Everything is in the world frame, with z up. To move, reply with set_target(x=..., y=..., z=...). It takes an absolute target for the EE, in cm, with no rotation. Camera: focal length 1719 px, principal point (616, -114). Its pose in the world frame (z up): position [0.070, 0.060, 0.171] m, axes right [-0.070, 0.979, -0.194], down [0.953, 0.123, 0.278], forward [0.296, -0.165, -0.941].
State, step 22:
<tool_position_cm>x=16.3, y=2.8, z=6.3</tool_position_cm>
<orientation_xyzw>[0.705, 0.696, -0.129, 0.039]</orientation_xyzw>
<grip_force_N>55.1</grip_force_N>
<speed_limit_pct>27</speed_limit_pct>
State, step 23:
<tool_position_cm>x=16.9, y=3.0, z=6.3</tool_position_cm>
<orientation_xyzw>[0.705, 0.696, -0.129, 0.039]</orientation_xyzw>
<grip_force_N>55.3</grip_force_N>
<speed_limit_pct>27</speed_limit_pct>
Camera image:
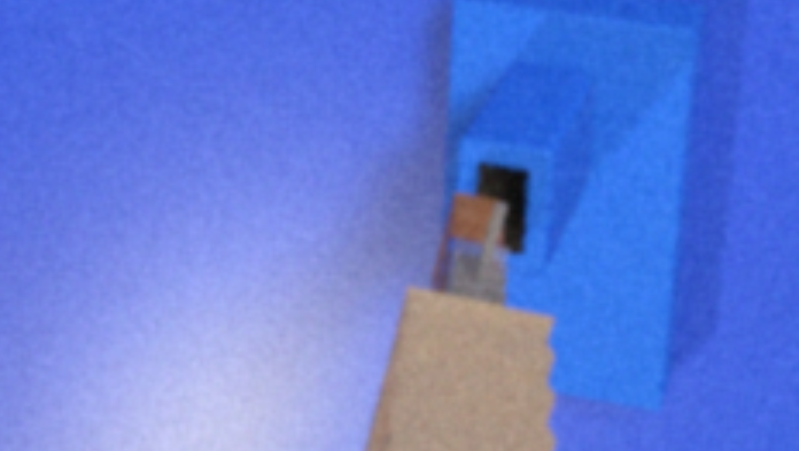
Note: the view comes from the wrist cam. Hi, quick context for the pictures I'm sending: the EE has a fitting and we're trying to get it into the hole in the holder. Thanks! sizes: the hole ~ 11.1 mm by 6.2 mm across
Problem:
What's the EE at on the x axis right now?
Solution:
16.9 cm
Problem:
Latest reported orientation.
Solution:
[0.705, 0.696, -0.129, 0.039]
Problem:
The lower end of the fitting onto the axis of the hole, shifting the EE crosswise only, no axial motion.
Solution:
set_target(x=16.6, y=3.3, z=6.3)
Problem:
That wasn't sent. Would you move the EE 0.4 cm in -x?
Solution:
set_target(x=16.5, y=3.0, z=6.3)
